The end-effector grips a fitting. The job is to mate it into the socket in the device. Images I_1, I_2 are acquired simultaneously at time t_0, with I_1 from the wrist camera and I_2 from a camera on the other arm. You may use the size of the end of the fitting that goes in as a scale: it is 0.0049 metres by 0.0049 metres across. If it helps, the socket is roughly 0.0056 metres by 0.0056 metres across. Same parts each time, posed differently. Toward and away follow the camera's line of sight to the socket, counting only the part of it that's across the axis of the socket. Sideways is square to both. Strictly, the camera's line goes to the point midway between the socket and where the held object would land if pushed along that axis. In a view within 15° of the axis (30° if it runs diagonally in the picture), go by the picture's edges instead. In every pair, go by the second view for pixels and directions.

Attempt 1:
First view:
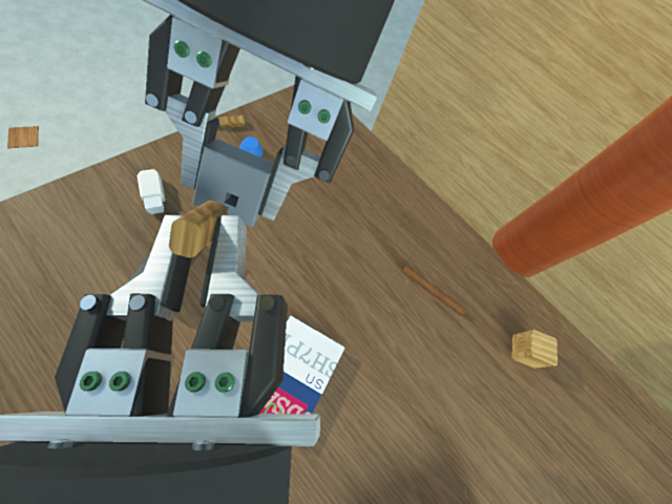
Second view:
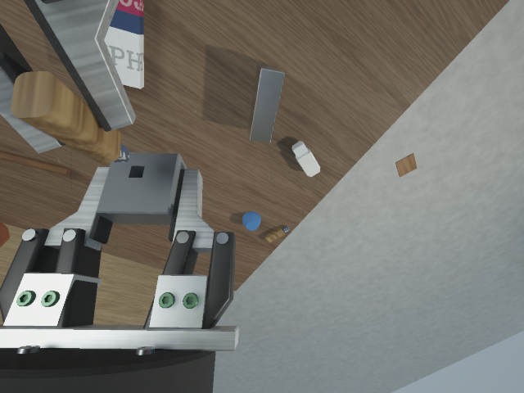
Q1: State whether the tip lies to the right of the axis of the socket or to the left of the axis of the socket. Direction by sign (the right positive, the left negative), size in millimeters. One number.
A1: 0.2
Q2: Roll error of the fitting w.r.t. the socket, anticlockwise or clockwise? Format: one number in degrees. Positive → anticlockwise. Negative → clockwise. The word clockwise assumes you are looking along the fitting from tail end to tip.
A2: 6
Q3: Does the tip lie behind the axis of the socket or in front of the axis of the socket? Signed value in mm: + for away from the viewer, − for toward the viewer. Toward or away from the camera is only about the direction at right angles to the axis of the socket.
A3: 0.1
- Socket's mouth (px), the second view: (136, 171)
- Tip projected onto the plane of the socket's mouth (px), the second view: (136, 171)

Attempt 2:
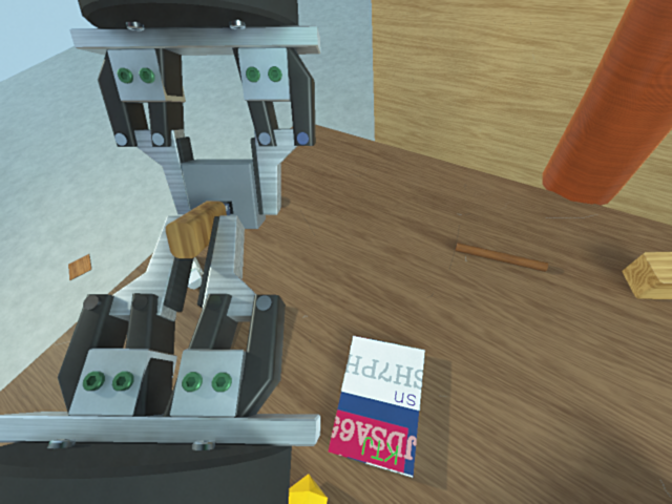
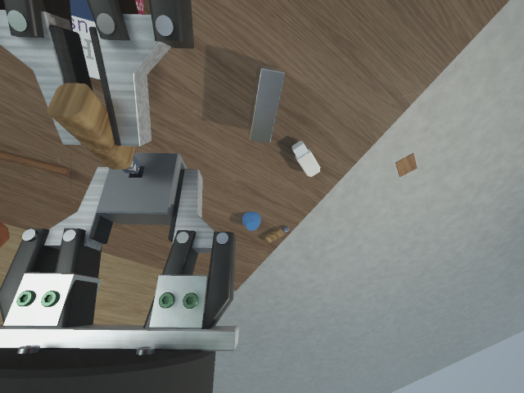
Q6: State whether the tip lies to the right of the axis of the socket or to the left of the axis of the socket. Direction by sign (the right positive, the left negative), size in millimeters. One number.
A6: 0.0
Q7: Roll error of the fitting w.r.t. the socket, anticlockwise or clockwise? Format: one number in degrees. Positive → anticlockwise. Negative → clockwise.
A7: 0
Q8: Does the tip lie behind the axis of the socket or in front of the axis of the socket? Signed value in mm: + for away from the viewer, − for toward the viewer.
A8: 0.0
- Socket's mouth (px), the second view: (136, 171)
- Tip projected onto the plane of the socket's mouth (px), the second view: (136, 171)

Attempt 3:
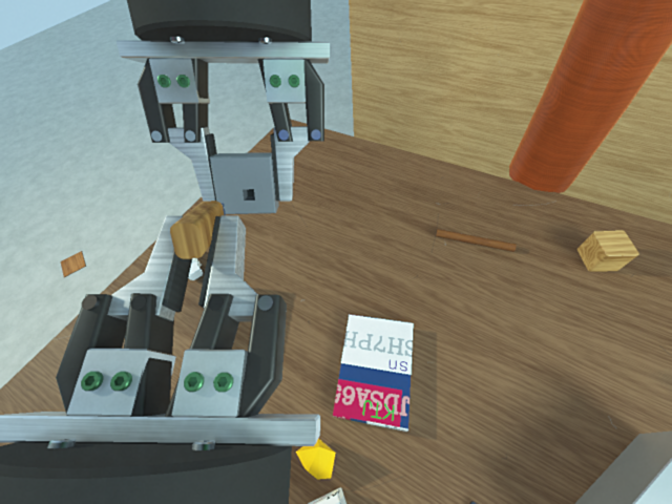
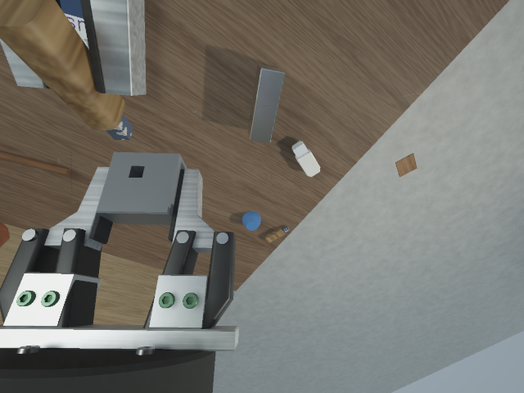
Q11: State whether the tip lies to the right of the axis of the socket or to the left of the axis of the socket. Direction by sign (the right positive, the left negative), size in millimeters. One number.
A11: 5.4
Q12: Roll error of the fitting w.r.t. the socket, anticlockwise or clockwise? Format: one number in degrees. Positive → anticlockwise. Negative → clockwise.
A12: 0
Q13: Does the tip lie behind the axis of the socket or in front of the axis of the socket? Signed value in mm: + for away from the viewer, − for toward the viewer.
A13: -5.2
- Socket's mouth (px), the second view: (136, 171)
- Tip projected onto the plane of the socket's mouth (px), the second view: (154, 172)

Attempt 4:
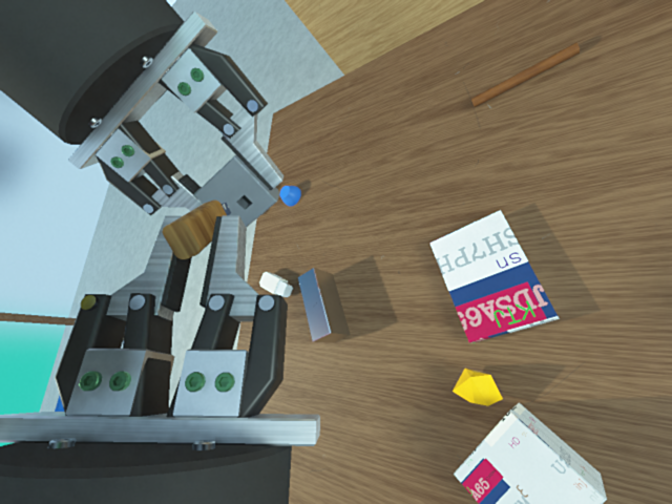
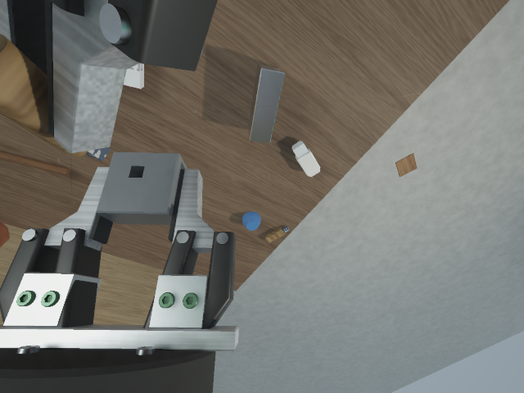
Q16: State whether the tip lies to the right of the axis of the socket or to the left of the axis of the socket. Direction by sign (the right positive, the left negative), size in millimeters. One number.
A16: -4.3
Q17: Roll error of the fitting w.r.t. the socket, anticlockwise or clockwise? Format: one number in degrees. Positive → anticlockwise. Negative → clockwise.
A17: -20
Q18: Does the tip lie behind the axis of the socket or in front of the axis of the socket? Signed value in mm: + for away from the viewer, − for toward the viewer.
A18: -3.5
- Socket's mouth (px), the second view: (136, 171)
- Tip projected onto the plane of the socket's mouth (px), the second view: (133, 183)
